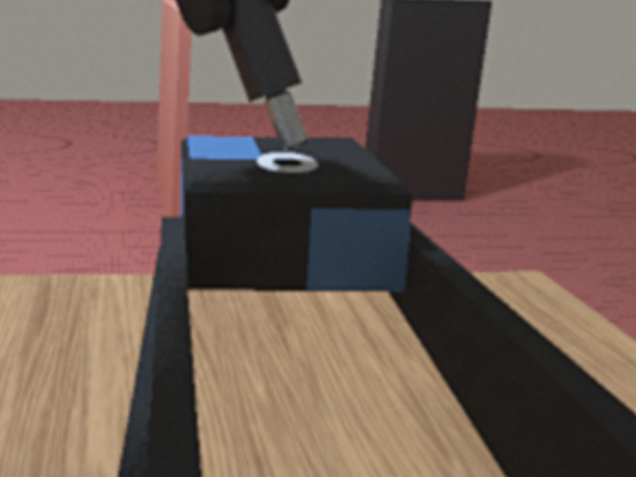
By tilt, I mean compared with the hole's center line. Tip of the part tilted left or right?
Right

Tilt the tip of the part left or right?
Left

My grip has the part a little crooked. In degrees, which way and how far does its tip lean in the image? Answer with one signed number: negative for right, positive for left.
-23.2°

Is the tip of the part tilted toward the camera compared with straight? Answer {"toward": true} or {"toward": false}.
{"toward": true}

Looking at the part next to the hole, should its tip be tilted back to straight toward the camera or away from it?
Its tip should be tilted back away from the camera.

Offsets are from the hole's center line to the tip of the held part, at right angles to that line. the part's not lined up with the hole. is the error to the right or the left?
to the right

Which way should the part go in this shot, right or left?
It should go left.

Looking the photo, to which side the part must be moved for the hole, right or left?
Left
